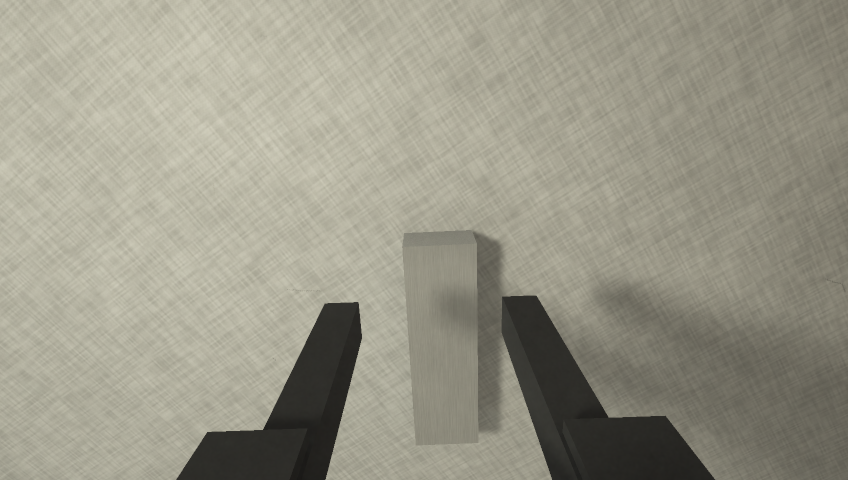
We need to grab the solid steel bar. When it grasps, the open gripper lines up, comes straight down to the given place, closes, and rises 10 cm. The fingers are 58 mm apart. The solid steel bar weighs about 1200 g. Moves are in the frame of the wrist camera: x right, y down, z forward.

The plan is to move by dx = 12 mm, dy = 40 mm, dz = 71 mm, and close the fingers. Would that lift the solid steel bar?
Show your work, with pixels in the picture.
Open fingertips: (399, 363) and (498, 359)
Their height above the table: 35 mm
Way in: clear.
Between the pads: nothing. They close 9 mm short of it.
Answer: No

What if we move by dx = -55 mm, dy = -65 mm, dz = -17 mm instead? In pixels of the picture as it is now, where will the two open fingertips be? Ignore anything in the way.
(205, 152) and (360, 145)

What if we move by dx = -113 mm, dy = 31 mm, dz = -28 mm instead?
(21, 425) and (188, 419)

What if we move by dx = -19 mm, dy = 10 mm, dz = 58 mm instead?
(342, 316) and (446, 312)

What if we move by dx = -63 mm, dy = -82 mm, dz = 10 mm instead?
(219, 126) and (351, 121)
